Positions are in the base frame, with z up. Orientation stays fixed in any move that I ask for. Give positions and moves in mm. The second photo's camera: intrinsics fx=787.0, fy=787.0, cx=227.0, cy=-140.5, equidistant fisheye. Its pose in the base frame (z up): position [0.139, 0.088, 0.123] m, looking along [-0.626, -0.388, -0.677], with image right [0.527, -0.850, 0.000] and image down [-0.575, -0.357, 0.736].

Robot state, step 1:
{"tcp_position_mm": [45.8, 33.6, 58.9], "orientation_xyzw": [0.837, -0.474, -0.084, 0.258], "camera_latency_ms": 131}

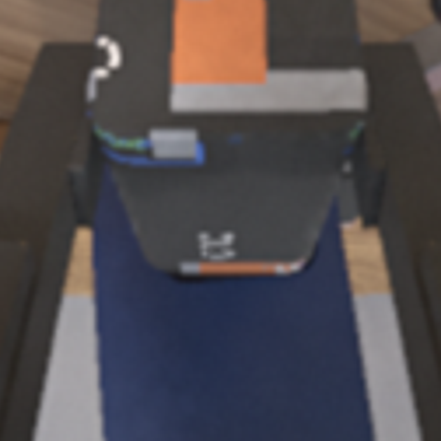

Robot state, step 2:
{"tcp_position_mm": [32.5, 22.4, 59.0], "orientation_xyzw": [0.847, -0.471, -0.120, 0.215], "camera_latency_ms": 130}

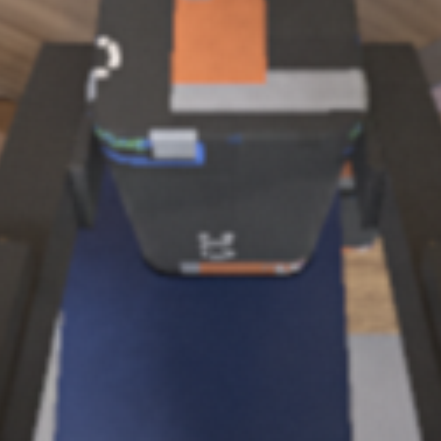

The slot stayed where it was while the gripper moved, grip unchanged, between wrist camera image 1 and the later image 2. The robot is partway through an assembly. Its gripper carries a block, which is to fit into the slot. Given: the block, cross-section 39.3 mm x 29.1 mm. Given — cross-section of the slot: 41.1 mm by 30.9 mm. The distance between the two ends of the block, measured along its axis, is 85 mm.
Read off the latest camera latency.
130 ms
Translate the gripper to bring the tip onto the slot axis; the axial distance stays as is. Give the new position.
[32.5, 22.4, 58.9]
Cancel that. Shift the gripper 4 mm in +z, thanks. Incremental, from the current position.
[0.0, 0.0, 4.0]
